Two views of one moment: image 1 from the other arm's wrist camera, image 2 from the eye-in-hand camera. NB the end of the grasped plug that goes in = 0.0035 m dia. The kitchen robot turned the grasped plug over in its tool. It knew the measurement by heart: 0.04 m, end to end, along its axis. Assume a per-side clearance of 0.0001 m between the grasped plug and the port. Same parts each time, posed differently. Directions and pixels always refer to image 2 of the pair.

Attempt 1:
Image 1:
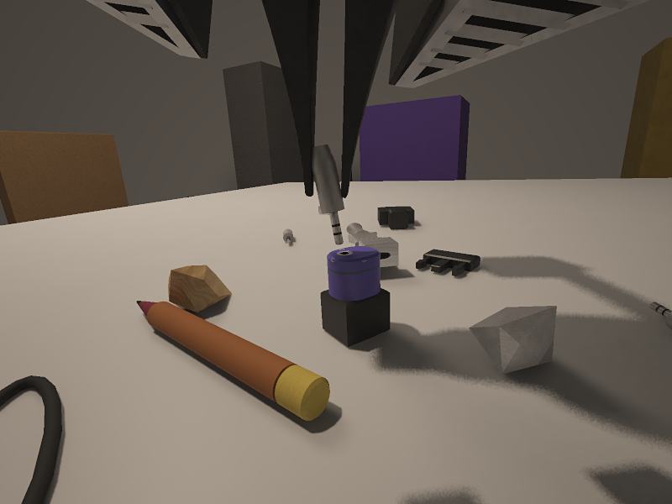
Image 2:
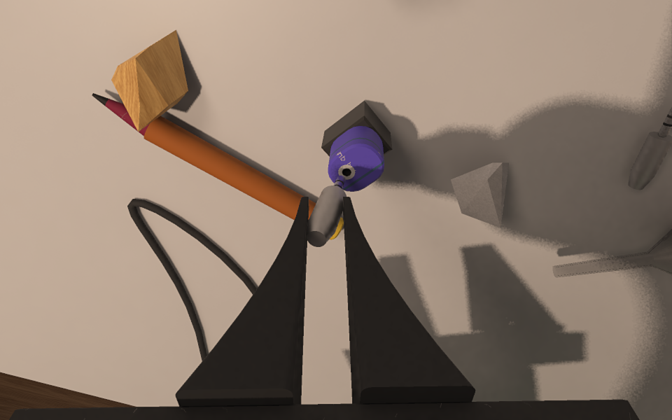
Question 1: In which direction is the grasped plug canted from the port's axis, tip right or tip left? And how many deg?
right, 8.7°
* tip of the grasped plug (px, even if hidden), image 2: [341, 178]
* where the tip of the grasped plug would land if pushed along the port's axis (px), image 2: [341, 173]
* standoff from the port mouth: 4.2 mm

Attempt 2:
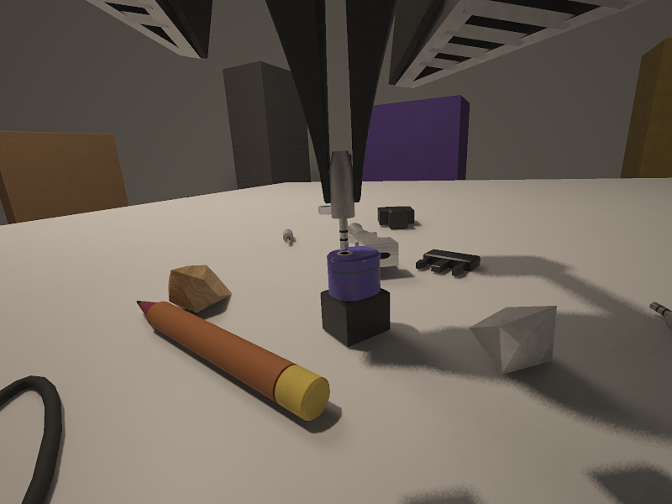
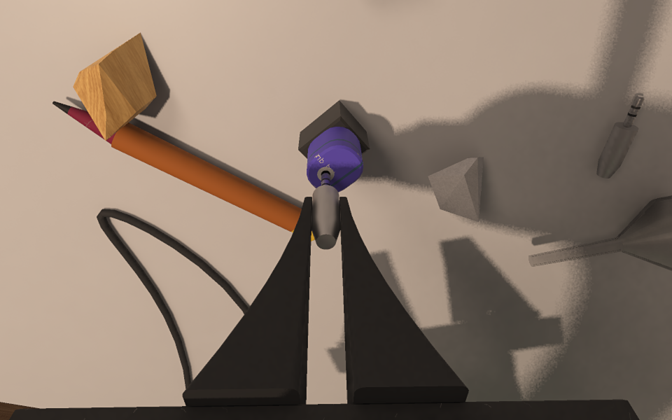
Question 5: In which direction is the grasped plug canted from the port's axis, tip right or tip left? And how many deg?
0.0°
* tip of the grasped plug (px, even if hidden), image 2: [325, 176]
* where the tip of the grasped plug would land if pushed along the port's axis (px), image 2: [325, 174]
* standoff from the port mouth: 1.5 mm

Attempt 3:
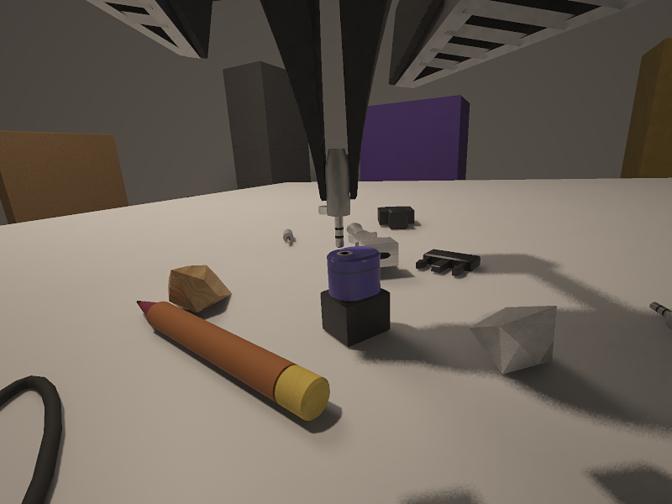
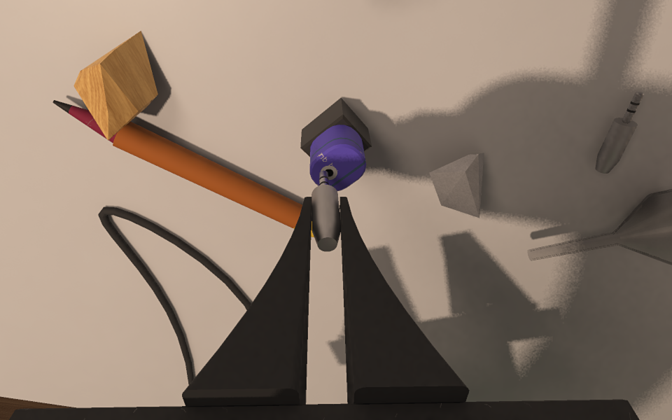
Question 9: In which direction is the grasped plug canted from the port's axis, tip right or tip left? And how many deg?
left, 1.0°
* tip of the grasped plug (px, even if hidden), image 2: [323, 173]
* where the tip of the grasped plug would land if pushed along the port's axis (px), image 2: [323, 170]
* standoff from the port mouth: 2.5 mm
